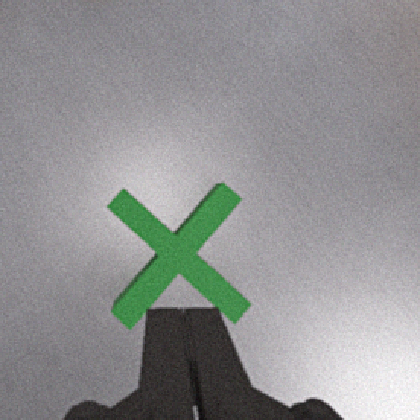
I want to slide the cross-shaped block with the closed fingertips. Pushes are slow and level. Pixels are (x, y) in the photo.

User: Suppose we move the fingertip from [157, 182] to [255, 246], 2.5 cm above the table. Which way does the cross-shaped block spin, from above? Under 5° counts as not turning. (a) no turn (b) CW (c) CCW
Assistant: b

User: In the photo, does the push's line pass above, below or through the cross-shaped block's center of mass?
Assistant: Above it

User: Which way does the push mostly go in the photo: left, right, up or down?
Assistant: right
